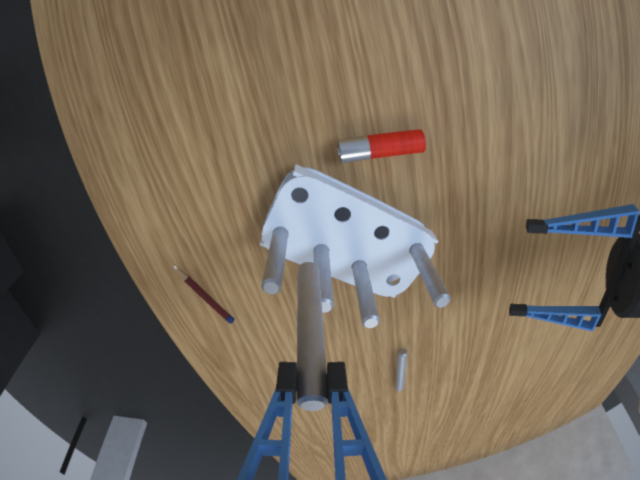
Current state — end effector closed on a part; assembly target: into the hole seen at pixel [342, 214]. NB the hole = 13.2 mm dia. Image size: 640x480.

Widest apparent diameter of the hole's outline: 17 px
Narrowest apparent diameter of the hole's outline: 15 px
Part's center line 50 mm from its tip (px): [310, 333]
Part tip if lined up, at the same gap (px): [352, 263]
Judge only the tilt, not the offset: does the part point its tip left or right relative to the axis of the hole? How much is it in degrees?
Left, 1°
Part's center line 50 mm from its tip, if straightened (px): [307, 331]
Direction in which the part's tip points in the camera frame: [-0.03, -0.53, 0.84]
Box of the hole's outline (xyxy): [334, 207, 351, 222]
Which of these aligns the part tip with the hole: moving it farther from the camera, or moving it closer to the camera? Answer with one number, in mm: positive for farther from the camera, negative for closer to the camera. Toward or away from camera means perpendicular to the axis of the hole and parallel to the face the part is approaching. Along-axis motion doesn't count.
-1.1
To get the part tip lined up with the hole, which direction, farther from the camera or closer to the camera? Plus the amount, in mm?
Closer, 1.1 mm
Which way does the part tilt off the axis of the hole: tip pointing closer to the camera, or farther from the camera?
Closer
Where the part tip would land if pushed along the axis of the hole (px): [309, 219]
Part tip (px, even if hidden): [308, 268]
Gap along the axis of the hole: 64.8 mm
